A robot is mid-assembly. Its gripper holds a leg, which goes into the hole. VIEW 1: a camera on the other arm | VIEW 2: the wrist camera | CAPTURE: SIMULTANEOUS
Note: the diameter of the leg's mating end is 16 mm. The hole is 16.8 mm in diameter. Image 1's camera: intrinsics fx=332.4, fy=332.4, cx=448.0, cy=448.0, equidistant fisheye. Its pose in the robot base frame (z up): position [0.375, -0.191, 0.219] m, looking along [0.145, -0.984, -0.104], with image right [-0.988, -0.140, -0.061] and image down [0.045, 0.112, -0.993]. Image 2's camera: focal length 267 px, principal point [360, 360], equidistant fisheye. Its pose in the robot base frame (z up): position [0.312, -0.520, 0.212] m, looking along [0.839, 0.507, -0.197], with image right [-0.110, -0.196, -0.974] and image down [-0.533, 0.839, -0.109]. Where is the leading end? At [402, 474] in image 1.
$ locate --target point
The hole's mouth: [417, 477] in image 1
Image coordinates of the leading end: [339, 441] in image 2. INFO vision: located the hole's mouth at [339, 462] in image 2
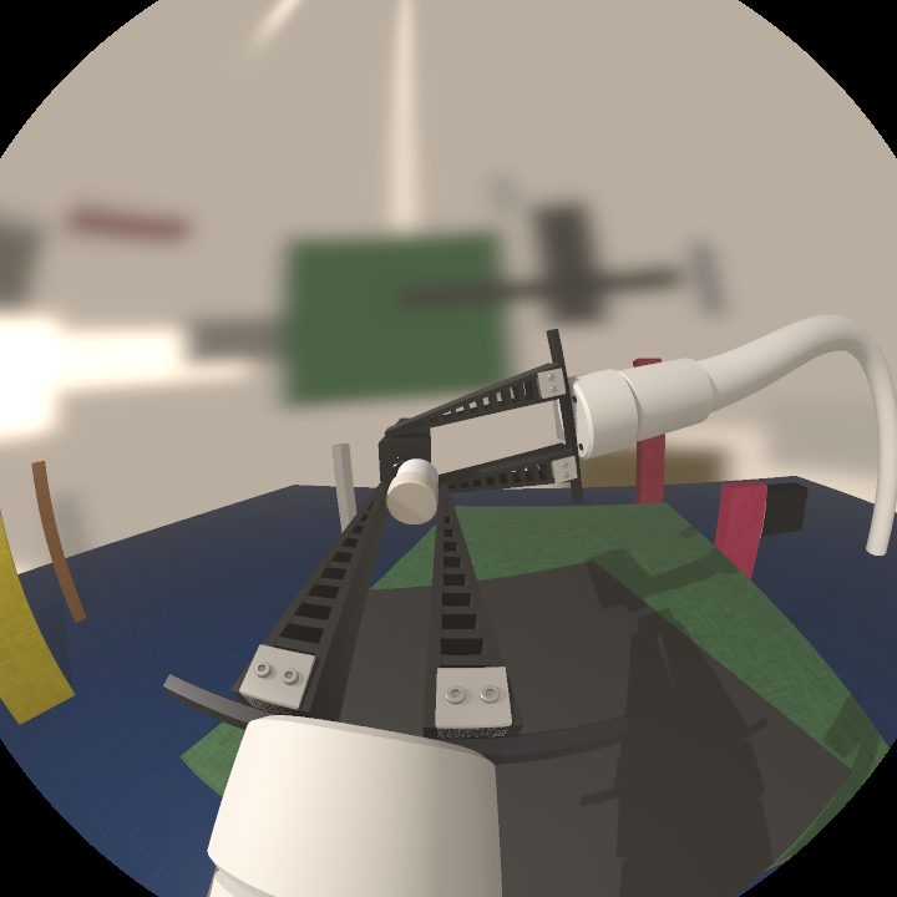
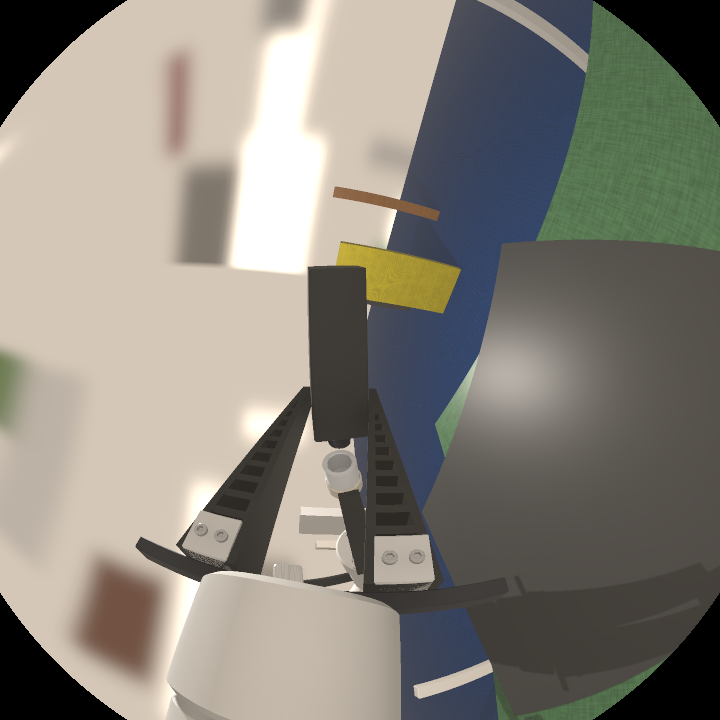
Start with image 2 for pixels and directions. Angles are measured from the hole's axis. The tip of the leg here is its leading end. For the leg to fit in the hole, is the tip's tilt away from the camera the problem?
No

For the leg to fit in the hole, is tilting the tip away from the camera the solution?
Yes
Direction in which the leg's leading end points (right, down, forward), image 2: [-0.01, 0.92, 0.39]
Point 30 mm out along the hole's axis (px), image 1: [423, 455]
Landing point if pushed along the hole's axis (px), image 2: [341, 450]

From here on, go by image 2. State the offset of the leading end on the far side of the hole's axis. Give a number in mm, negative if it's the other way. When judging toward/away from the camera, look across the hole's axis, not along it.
10.3

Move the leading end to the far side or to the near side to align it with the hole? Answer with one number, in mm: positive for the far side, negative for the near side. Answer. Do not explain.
-10.3
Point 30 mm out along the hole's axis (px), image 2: [331, 431]
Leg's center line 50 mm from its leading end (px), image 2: [336, 377]
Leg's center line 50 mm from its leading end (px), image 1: [409, 451]
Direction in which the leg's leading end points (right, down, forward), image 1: [0.03, 0.27, -0.96]
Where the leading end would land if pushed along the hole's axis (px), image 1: [400, 482]

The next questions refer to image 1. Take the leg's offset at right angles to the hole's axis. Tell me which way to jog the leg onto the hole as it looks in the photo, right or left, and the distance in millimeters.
Right, 9.0 millimeters

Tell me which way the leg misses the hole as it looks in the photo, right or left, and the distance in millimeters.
Left, 9.0 millimeters

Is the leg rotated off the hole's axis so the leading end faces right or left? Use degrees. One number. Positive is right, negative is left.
1

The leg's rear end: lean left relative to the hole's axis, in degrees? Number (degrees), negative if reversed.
1
